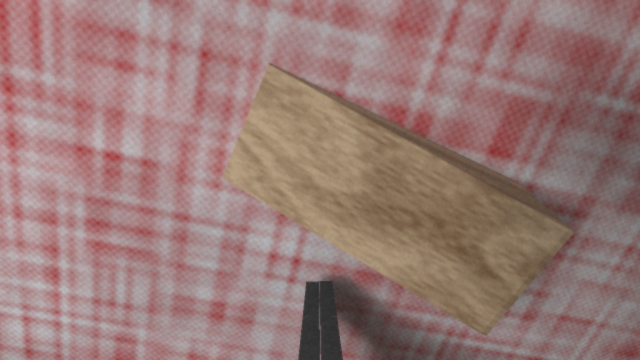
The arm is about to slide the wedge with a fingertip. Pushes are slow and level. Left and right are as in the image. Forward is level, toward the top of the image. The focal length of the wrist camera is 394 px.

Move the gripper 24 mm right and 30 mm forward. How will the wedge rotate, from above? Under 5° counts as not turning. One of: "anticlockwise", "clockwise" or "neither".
neither

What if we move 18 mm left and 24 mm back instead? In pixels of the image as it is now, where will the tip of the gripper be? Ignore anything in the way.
(273, 342)
